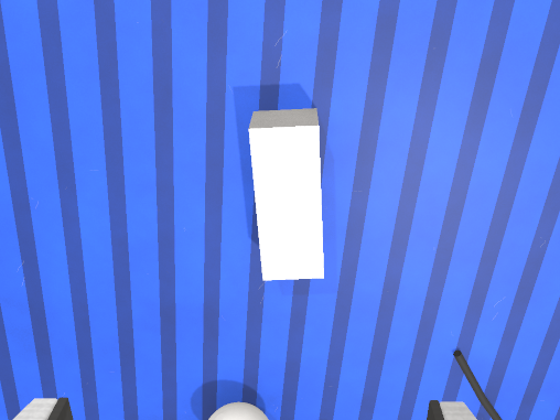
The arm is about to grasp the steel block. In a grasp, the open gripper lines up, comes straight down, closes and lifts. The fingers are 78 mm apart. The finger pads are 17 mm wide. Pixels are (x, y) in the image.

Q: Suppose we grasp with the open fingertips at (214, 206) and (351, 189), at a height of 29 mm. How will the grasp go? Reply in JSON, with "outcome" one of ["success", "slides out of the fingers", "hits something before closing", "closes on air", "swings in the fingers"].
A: {"outcome": "success"}
